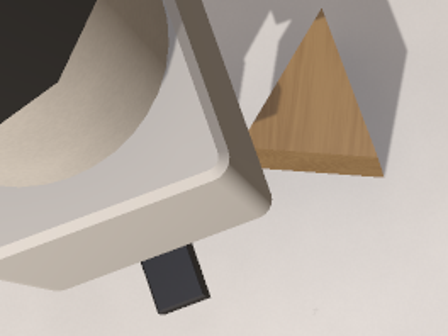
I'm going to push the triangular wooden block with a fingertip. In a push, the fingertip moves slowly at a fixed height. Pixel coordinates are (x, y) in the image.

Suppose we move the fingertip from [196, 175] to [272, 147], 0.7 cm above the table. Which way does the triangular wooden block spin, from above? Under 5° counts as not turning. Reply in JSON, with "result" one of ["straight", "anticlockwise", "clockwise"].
{"result": "anticlockwise"}
